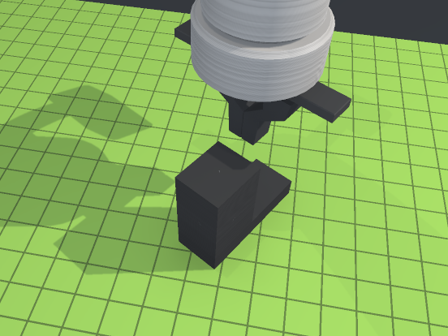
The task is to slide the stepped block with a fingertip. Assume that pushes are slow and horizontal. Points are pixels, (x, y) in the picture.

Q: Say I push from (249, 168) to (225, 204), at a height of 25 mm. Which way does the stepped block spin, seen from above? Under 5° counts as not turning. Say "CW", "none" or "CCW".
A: none
